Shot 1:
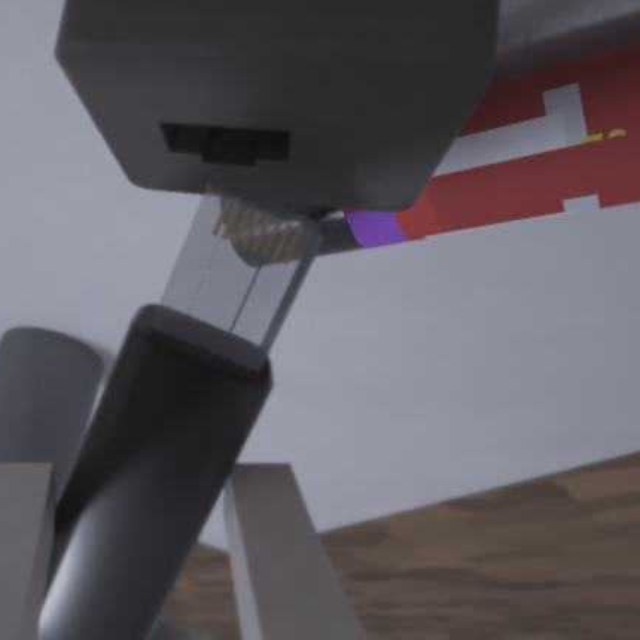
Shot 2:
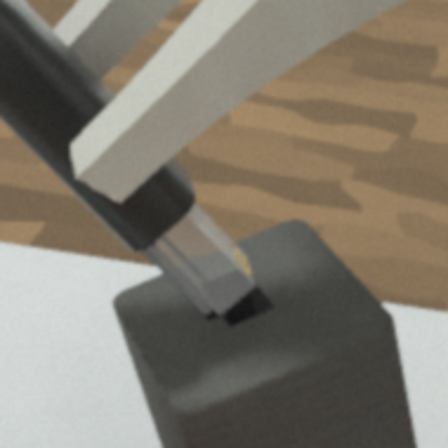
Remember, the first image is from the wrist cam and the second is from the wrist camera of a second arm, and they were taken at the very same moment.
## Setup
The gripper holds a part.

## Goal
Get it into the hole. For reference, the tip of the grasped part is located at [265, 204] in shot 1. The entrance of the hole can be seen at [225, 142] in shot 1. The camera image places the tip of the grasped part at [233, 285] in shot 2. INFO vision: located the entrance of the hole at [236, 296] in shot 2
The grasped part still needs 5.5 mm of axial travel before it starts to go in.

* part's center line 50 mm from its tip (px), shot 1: [91, 596]
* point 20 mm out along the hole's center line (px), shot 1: [194, 345]
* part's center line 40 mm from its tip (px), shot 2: [40, 88]
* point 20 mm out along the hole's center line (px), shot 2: [207, 186]
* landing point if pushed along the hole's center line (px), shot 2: [241, 314]
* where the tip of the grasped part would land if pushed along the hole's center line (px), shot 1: [273, 150]
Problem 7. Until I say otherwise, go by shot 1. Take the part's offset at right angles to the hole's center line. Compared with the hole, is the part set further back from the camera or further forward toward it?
Further back
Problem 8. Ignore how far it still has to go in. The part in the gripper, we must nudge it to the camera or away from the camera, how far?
To the camera, 1 mm.
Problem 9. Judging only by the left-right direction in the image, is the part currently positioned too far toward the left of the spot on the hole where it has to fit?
No
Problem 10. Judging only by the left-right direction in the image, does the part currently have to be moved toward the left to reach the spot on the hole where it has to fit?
Yes
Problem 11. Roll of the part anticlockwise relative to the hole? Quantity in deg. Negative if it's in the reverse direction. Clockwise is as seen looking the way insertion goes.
-9.9
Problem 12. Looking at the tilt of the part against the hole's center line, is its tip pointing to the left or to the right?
right
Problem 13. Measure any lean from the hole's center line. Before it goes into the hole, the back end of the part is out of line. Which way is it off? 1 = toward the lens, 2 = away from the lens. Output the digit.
2
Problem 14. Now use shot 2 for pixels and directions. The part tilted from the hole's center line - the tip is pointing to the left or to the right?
right
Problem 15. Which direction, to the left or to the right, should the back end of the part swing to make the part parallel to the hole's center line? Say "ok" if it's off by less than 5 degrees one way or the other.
right
